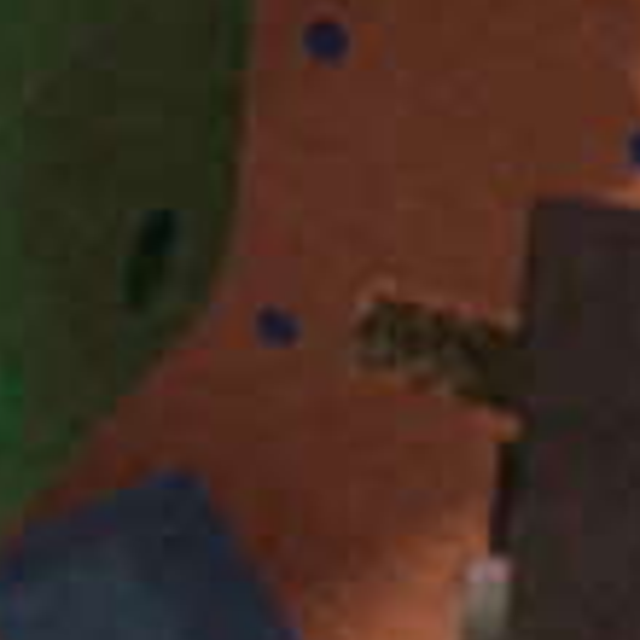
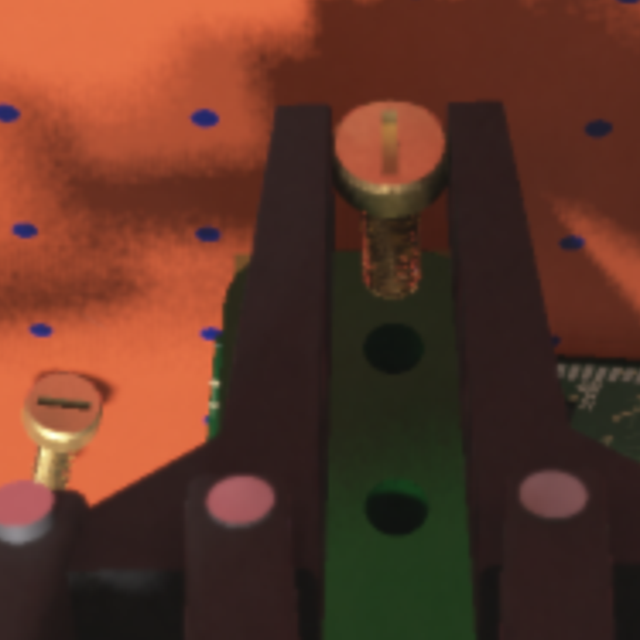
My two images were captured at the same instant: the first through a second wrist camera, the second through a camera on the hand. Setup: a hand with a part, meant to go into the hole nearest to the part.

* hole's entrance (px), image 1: (150, 259)
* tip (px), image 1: (366, 324)
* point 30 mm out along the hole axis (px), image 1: (629, 400)
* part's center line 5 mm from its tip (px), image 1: (446, 348)
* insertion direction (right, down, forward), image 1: [-0.94, -0.27, 0.21]
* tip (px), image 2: (392, 276)
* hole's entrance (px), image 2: (393, 348)
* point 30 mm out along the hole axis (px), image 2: (390, 180)
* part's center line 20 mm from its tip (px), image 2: (390, 157)
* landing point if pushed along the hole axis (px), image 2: (393, 349)
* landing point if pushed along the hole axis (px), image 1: (149, 260)

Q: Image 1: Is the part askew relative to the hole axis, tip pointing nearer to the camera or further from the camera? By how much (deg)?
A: 0 degrees

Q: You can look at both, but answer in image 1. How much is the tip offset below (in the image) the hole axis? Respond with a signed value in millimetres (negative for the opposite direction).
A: 0

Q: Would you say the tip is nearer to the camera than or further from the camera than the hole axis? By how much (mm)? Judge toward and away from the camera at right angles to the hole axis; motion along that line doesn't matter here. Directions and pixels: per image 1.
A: 0 mm
